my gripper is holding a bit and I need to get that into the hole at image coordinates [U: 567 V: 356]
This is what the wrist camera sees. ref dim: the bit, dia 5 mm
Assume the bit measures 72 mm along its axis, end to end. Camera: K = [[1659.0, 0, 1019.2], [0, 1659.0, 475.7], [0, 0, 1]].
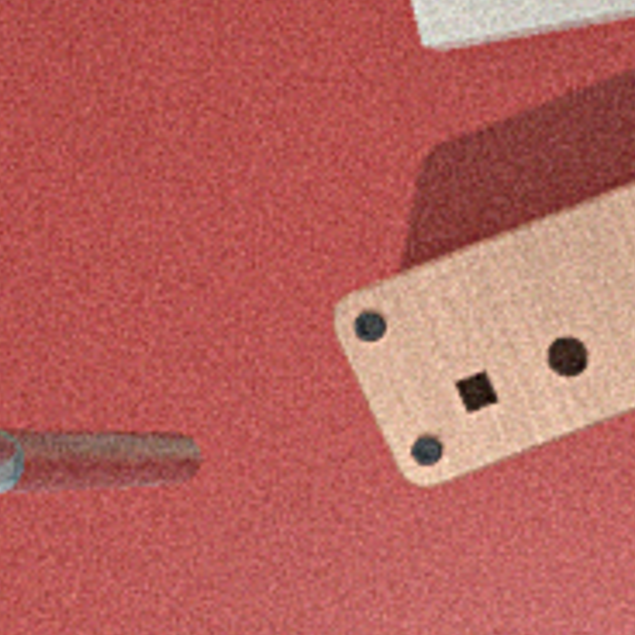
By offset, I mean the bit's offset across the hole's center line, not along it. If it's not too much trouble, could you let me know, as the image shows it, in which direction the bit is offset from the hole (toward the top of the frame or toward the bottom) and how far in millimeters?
Toward the bottom of the frame, 0.9 mm
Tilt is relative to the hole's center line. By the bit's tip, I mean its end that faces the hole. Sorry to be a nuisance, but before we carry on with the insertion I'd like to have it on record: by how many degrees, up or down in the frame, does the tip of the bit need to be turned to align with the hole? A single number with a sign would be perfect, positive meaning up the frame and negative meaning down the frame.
+9.2°
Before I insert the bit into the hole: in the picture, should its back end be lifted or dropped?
Dropped
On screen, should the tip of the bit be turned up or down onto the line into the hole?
up
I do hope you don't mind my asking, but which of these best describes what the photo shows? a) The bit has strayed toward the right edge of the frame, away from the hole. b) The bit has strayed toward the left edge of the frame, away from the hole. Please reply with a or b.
b
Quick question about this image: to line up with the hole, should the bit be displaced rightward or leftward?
It should be displaced rightward.
